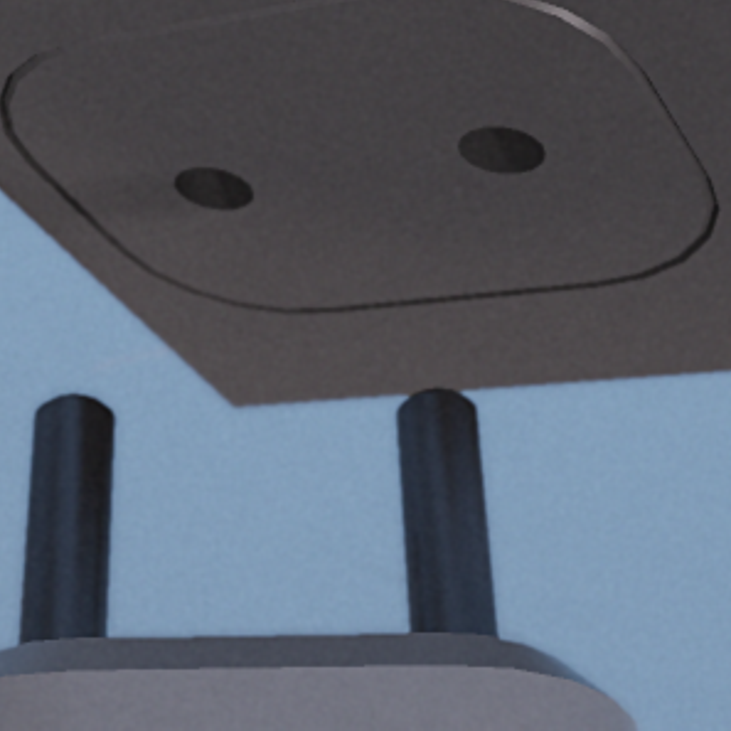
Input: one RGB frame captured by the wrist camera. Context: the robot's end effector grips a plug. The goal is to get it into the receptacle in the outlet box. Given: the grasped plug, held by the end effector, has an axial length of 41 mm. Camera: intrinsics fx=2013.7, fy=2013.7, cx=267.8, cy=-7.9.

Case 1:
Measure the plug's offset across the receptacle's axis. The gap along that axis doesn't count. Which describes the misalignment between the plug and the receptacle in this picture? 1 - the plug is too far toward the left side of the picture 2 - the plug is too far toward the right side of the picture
1
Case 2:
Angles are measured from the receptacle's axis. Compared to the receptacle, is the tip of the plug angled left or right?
Left.
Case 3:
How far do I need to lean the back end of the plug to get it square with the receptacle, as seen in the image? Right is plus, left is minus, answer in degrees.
-10°
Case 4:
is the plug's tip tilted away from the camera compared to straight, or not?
yes
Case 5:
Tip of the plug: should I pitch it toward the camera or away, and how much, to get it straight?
Toward, 6°
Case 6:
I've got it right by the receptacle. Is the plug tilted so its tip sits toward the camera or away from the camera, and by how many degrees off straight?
Tip away from the camera, 6°
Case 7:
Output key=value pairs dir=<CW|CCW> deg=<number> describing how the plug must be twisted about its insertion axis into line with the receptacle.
dir=CCW deg=28
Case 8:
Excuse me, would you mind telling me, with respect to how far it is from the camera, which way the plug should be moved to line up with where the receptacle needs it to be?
Farther from the camera
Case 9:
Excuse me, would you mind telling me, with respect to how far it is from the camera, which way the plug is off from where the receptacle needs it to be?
Too near the camera
